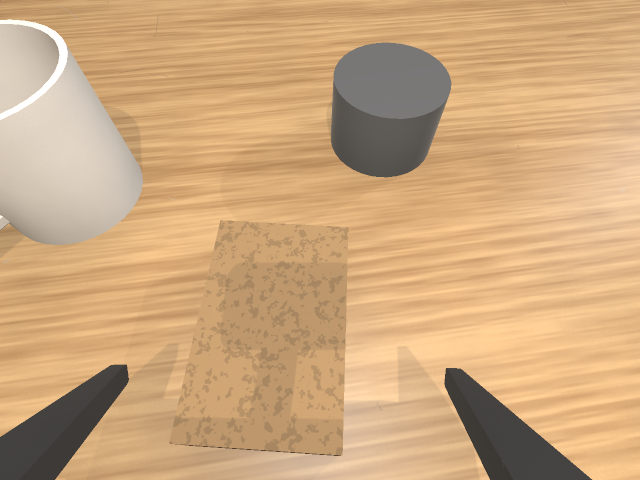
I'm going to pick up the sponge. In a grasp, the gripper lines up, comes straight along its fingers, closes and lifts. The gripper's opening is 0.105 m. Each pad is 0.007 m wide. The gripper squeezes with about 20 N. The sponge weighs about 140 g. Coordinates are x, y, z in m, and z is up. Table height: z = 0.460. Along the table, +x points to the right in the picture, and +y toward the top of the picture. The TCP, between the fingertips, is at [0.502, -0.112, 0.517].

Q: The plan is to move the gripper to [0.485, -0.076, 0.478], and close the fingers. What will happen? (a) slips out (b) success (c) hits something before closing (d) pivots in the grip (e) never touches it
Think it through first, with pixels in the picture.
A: Open fingertips: [147, 310] and [371, 312]
Their height above the table: 0.018 m
Way in: clear.
The fingers overlap it by 0.018 m from their tips.
Width at the pads: 0.064 m
Once gripped, the pads press on it head-on.
Weight: about 140 g
Center of mass: [274, 328]
The pads can hold that.
Answer: b

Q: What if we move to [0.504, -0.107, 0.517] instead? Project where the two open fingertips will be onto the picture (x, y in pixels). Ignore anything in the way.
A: [137, 359] and [449, 362]

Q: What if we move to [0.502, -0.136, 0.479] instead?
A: [154, 458] and [426, 461]
